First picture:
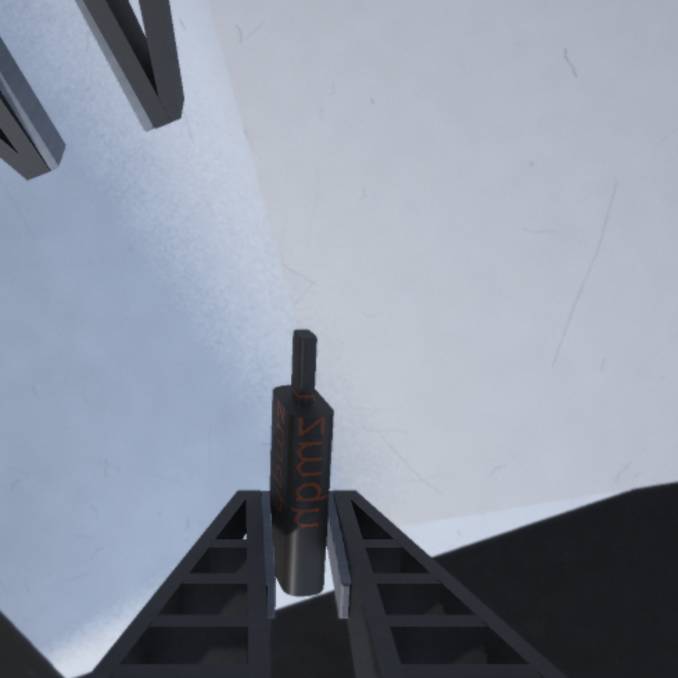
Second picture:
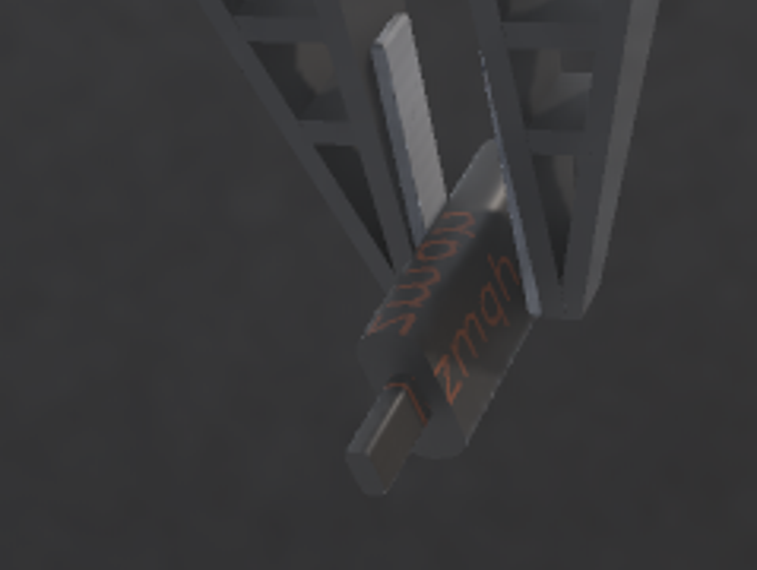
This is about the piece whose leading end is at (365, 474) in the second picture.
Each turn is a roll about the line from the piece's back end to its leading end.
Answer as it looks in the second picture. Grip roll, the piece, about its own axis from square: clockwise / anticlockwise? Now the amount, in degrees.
13° anticlockwise
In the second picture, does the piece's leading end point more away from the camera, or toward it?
Toward
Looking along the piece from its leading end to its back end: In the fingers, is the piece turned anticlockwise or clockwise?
Anticlockwise
